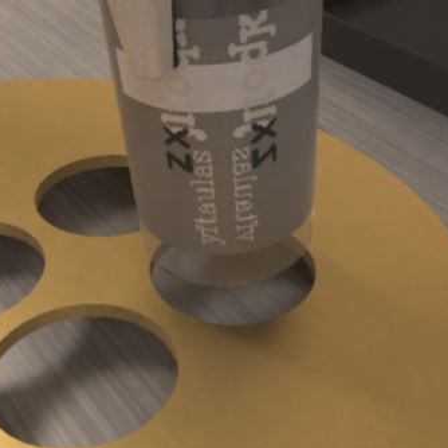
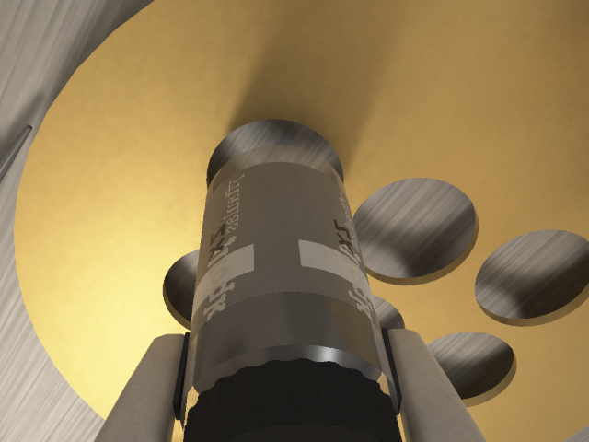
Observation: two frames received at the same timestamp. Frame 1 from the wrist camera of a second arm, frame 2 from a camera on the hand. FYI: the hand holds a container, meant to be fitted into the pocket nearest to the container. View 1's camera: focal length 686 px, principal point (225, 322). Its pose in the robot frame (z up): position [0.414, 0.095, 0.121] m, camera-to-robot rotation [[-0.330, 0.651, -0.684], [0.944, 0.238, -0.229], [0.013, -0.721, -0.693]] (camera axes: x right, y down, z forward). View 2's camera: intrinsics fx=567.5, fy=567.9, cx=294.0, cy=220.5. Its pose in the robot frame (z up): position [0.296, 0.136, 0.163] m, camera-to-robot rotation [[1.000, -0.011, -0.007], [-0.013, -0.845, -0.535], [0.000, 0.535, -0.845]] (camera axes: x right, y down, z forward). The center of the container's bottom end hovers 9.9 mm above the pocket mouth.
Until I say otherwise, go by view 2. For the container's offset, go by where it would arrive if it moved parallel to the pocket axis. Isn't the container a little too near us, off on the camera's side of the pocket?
No

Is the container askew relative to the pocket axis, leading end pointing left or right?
left

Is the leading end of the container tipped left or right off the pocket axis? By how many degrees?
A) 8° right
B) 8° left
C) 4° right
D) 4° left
D

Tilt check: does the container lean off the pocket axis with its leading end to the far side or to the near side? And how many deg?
3° to the near side

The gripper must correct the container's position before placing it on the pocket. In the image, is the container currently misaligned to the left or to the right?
To the right

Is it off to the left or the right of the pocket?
right

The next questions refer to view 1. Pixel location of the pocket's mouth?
(232, 267)

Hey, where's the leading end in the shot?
(228, 234)

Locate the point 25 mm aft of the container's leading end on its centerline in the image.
(221, 140)

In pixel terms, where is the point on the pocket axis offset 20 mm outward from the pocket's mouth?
(234, 197)

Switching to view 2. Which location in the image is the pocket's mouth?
(275, 183)

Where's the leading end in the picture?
(276, 203)

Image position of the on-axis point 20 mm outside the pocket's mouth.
(273, 219)

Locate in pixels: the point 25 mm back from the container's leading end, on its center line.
(280, 259)

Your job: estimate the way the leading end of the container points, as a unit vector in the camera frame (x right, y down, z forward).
[-0.06, -0.58, 0.81]

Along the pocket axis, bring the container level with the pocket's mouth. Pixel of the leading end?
(277, 187)

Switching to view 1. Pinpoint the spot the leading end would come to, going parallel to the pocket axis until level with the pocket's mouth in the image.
(227, 267)
